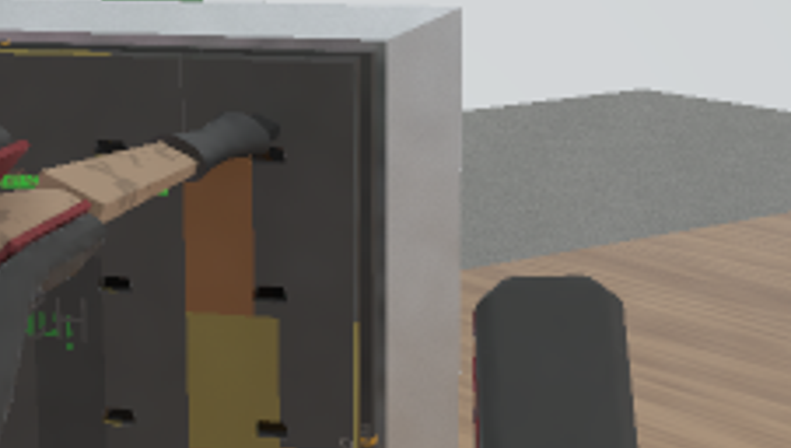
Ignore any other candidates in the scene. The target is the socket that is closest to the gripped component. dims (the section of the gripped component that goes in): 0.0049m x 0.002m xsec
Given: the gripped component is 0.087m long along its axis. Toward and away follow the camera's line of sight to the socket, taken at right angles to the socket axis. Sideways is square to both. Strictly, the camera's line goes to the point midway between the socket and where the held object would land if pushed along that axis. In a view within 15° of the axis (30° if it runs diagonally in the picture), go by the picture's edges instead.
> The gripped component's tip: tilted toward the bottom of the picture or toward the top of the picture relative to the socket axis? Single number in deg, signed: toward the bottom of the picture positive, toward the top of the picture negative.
2
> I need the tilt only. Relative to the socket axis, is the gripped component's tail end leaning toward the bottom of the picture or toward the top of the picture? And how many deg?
2 degrees up
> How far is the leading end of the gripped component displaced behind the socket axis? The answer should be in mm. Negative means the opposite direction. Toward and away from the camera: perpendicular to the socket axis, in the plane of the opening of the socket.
-2
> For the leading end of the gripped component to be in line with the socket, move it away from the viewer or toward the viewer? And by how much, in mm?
2 mm away
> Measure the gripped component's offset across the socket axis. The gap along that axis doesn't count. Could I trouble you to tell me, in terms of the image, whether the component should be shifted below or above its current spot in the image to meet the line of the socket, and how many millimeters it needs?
Below, 4 mm
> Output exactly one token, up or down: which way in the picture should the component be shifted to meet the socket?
down
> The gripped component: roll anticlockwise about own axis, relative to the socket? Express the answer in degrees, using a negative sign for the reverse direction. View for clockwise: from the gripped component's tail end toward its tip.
-24
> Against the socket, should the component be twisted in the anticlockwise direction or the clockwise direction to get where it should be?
anticlockwise
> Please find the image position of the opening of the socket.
(267,155)
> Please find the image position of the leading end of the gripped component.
(266,124)
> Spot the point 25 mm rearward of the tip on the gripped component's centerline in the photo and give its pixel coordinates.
(191,152)
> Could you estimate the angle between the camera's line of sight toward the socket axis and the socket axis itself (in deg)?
21
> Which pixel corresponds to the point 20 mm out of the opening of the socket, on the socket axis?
(220,180)
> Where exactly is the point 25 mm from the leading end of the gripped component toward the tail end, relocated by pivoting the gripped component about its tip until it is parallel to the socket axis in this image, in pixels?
(206,154)
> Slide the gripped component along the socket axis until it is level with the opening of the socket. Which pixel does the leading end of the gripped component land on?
(267,124)
